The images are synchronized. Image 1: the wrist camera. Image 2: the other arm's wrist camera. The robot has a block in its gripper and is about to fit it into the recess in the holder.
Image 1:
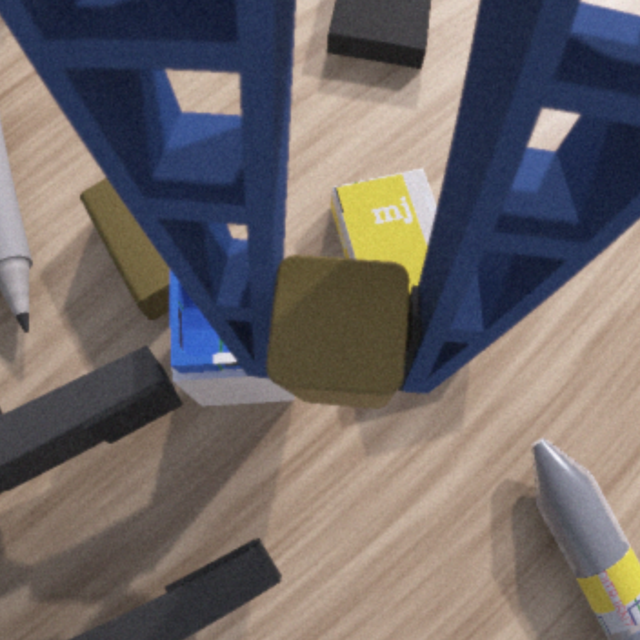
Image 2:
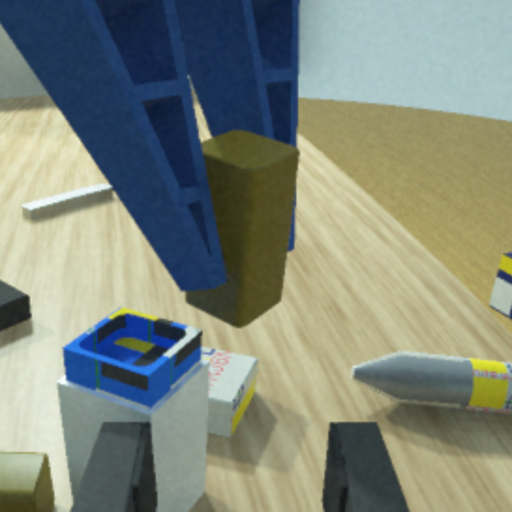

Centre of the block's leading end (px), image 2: (233, 300)
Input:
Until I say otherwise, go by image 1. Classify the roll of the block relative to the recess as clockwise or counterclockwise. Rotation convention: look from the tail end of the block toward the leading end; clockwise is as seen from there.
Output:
Clockwise
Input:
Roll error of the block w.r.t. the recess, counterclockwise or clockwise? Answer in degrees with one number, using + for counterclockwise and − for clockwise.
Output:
-10.5
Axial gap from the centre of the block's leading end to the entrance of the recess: 3.2 mm
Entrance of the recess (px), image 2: (133, 338)
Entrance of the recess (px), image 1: (225, 307)
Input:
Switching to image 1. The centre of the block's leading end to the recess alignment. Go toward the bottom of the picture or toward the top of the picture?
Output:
Up
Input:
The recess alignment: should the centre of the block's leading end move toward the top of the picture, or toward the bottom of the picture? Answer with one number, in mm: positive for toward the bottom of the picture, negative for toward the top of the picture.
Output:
-12.0
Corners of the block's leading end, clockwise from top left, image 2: (183, 301), (227, 274), (282, 299), (240, 330)
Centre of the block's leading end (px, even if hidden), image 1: (346, 359)
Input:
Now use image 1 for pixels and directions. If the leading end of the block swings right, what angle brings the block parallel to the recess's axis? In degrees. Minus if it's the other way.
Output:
-6.0
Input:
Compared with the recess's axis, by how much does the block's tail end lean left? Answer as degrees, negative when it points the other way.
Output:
+6.0
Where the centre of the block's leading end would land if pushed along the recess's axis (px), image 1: (345, 363)
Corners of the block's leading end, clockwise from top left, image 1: (307, 313), (394, 319), (387, 407), (298, 400)
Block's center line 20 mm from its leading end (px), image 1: (343, 345)
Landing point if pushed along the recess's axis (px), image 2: (232, 311)
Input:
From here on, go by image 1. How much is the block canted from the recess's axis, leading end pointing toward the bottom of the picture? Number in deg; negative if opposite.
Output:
-4.3
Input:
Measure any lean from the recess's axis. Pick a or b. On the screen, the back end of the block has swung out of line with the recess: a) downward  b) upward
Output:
a
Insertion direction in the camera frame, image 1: [0.01, 0.33, 0.94]
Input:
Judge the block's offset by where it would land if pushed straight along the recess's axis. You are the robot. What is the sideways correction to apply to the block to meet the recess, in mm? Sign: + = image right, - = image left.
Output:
-25.3 mm
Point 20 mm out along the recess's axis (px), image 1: (212, 276)
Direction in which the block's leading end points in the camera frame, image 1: [0.11, 0.26, 0.96]
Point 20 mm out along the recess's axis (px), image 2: (131, 259)
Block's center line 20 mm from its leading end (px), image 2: (238, 230)
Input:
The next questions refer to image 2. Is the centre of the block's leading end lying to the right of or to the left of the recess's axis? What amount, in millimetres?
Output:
24.1 mm right
